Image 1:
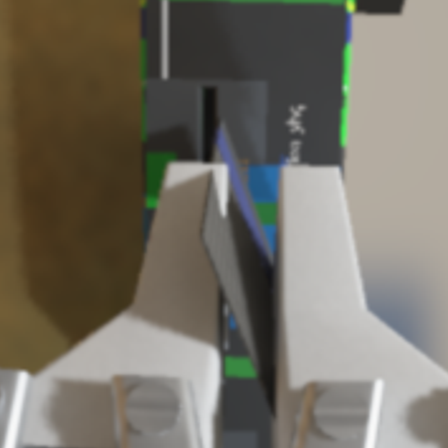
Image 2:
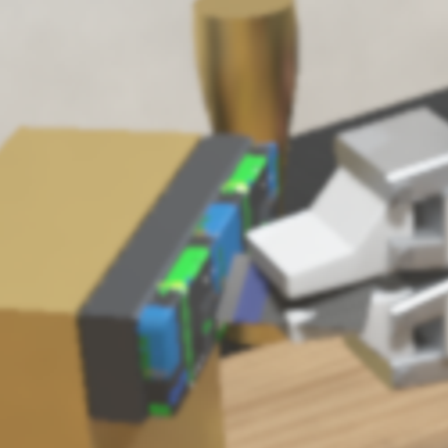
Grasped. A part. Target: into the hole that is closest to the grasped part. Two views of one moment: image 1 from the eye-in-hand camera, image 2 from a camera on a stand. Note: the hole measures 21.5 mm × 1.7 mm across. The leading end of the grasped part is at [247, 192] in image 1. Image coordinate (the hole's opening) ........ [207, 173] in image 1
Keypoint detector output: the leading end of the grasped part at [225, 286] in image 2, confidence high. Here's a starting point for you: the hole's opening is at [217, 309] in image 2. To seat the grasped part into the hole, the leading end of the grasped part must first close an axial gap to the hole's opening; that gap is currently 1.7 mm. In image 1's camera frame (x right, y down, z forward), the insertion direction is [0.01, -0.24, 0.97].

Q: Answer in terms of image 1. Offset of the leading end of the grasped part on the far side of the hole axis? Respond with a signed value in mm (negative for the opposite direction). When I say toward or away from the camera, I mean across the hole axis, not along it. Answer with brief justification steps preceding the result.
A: Image 1: tip at [247, 192], hole at [207, 173]
Image 2: tip at [225, 286], hole at [217, 309]
Let g be the gap along the axis, d the offset away from image 1's camera, and s the offset to the right in image 1
s ≈ 5.1 mm
In image 1 it looks 1.5 mm out along the axis: 0.35 g + 0.93 d - 0.06 s = 1.5
In image 2 it looks 1.4 mm out along the axis: 0.96 g + 0.24 d - 0.11 s = 1.4
Solving: g = 1.7 mm, d = 1.3 mm
Final answer: 1.3

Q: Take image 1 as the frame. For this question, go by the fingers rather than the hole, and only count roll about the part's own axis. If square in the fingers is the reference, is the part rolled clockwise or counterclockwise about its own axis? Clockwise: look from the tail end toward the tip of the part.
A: counterclockwise

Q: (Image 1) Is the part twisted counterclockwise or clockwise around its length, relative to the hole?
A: counterclockwise

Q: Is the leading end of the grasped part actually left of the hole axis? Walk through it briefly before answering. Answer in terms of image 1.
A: Tip at [247, 192], hole at [207, 173]
Gap along the axis ≈ 1.7 mm
Pushed straight in, it lands at [247, 187]
Its miss has a component of 41.5 px right
Scale that way ≈ 8.14 px/mm
Offset = 41.5 / 8.14 = 5.1 mm
Final answer: no
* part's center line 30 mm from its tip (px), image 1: [242, 315]
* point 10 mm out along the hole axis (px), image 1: [202, 204]
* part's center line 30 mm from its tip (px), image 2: [356, 295]
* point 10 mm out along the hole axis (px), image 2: [260, 312]
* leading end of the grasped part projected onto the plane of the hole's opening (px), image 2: [218, 286]
